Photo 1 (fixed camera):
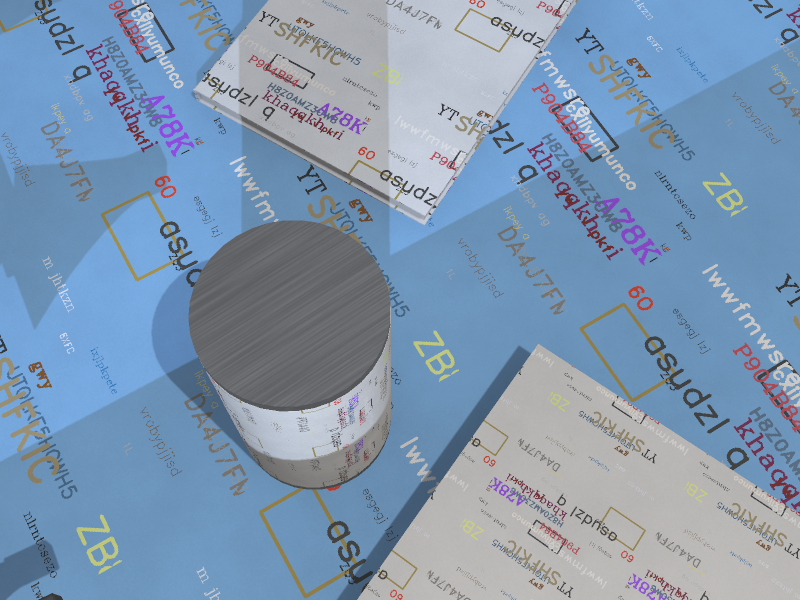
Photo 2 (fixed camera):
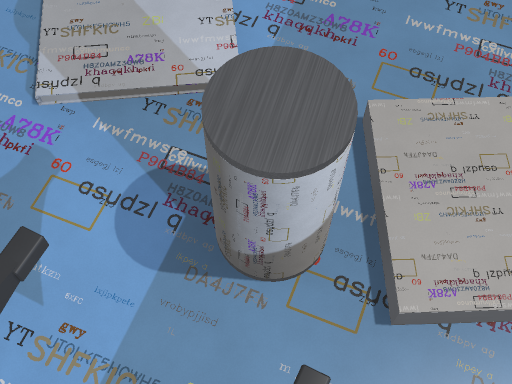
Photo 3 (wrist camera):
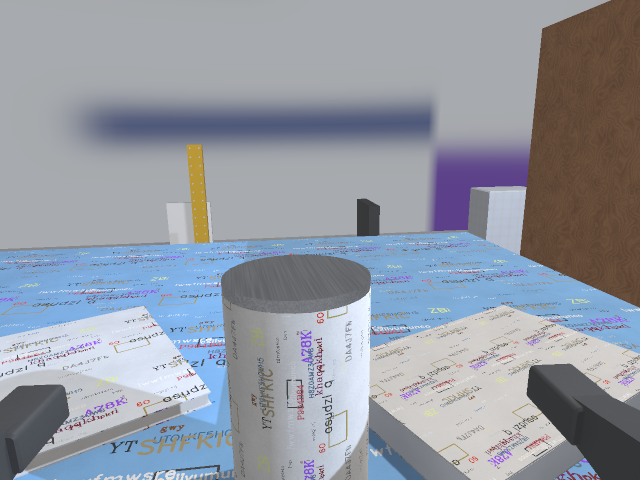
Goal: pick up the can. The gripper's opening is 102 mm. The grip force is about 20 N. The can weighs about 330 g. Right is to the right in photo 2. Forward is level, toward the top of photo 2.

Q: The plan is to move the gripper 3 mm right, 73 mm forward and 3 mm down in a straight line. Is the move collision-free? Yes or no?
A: Yes
